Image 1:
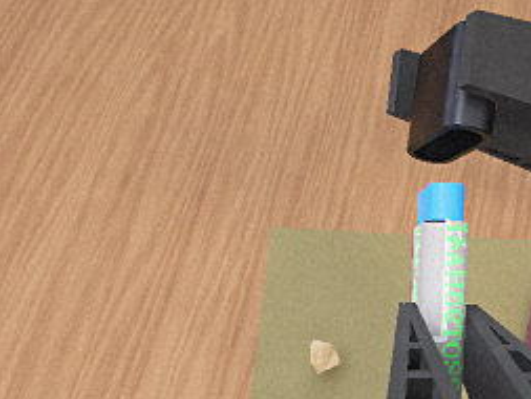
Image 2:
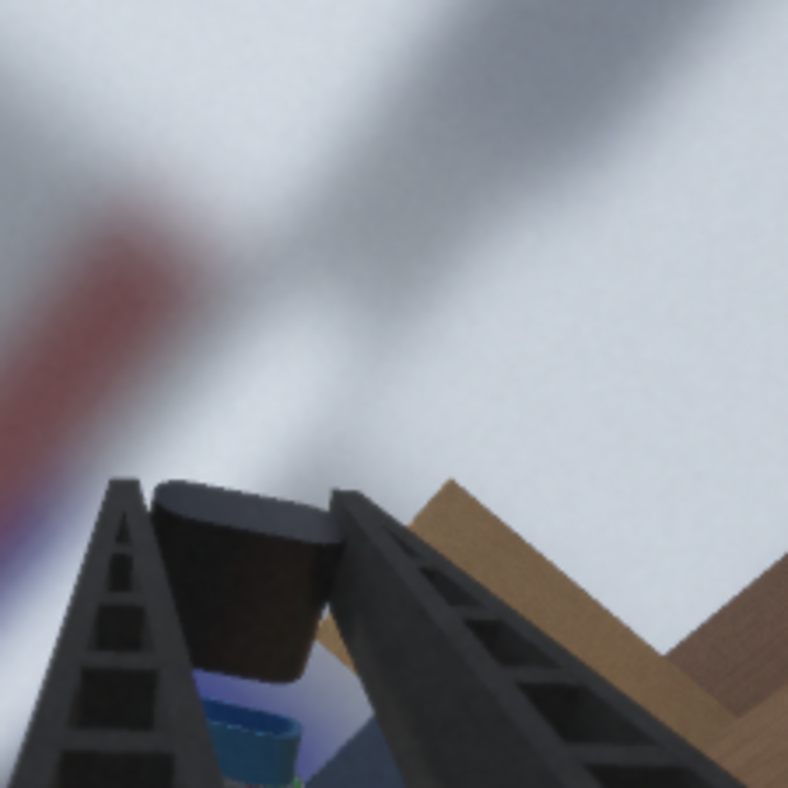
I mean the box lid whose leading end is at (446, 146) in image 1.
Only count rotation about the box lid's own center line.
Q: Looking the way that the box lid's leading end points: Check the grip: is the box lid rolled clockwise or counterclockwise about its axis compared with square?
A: clockwise
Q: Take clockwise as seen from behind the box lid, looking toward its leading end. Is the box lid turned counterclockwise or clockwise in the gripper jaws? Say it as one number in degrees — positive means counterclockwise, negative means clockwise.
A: -5
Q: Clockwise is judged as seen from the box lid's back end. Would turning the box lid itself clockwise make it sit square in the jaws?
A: no
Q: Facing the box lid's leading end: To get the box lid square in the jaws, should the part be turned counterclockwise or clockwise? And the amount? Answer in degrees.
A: clockwise, 5 deg
